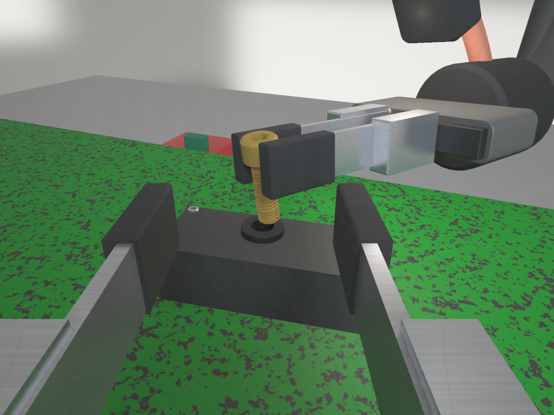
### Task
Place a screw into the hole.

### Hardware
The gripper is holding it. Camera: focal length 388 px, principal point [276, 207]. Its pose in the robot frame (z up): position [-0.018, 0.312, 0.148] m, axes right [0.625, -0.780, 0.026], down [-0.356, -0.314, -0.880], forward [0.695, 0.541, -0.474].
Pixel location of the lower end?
[269, 218]
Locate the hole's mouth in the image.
[262, 225]
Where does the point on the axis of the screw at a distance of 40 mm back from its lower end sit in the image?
[260, 151]
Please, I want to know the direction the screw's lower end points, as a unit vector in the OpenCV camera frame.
[0.10, 0.84, 0.54]
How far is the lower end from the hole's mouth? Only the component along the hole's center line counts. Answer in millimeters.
3.4 mm
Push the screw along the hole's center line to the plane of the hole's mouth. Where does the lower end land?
[269, 223]
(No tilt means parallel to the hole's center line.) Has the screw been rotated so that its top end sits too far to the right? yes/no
no
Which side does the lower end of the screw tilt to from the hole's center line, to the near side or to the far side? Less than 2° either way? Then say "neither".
far side
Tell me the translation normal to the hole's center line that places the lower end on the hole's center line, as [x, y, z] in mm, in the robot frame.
[-3.6, 1.7, 0.0]
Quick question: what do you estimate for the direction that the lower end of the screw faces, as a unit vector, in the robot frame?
[0.14, -0.05, -0.99]
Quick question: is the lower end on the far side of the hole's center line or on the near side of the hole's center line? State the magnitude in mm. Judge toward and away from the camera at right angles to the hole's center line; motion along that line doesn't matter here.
far side, 1.7 mm
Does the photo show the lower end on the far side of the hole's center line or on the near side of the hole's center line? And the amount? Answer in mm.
far side, 1.7 mm
